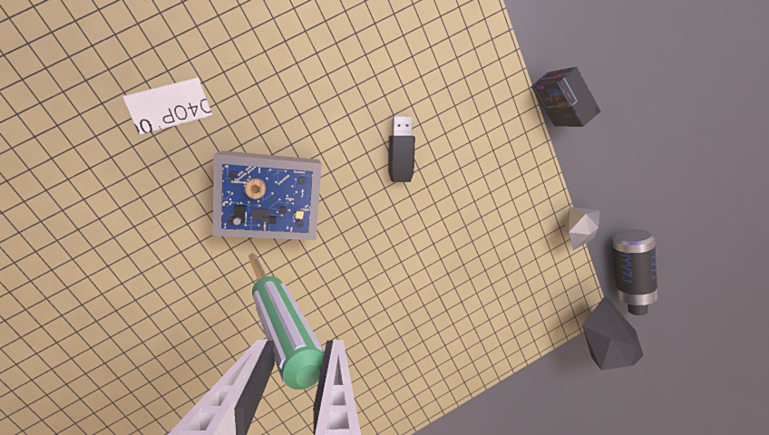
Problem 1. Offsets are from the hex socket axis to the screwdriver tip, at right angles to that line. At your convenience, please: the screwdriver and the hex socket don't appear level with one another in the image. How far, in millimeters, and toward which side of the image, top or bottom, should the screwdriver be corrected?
Toward the top, 32 mm
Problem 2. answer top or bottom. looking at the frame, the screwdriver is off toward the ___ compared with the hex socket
bottom
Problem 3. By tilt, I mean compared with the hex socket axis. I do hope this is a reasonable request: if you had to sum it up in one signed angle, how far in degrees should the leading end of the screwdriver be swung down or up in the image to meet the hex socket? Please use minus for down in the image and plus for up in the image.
-2°
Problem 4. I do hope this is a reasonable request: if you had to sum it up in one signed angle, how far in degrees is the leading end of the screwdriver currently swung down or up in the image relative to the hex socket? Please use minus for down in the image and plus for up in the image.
+2°
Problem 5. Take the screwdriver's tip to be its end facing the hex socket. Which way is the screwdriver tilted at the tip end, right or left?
Left
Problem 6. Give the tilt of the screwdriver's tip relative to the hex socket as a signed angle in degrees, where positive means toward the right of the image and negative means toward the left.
-14°
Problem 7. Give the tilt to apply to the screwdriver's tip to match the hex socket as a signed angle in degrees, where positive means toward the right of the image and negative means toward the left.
+14°
